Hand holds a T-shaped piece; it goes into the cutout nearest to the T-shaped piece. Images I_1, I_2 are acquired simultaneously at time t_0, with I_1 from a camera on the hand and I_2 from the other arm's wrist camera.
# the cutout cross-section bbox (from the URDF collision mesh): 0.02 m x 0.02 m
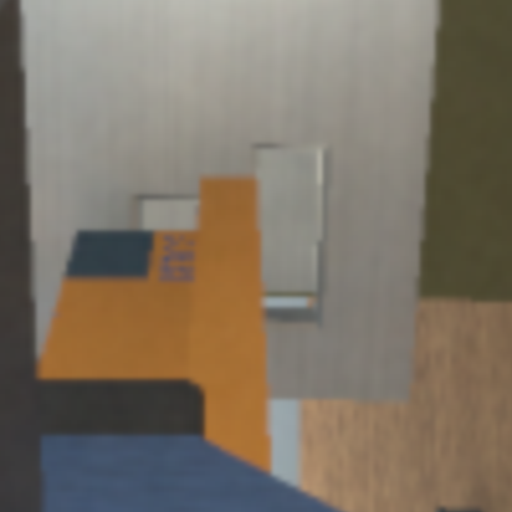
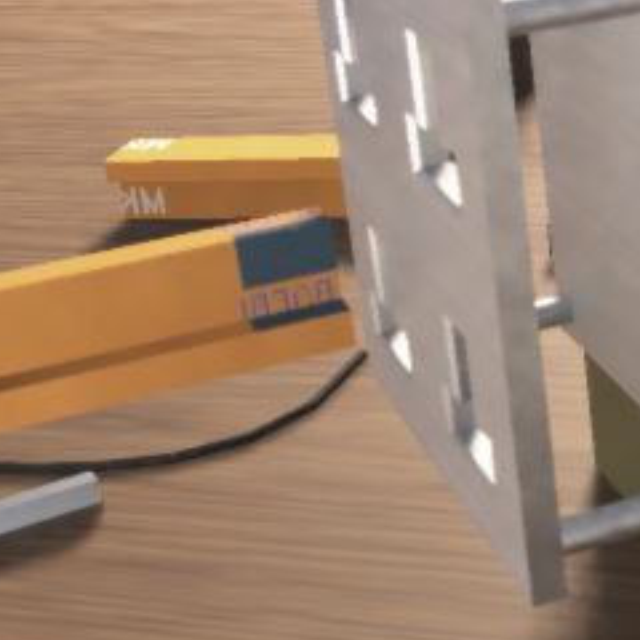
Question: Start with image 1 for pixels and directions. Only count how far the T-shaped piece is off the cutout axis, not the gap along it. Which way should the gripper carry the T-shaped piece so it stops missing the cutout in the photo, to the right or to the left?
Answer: It should carry it to the right.
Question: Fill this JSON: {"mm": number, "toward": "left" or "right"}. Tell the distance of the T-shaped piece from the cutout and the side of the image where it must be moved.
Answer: {"mm": 6, "toward": "right"}
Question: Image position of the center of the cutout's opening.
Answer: [228, 238]
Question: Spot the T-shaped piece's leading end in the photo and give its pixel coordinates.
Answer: [167, 262]
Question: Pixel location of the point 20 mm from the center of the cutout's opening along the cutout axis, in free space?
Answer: [228, 304]
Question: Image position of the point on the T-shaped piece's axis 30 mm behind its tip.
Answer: [154, 377]
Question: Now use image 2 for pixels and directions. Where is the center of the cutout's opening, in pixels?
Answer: [384, 297]
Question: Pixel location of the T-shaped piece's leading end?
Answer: [333, 269]
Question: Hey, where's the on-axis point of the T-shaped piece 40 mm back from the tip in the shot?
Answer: [67, 329]
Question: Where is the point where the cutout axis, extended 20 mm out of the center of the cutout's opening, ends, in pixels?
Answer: [258, 327]
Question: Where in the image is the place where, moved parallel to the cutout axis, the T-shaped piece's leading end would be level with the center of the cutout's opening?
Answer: [379, 259]
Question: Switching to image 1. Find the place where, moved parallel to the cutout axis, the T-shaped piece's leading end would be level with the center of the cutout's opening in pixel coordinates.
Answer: [169, 239]
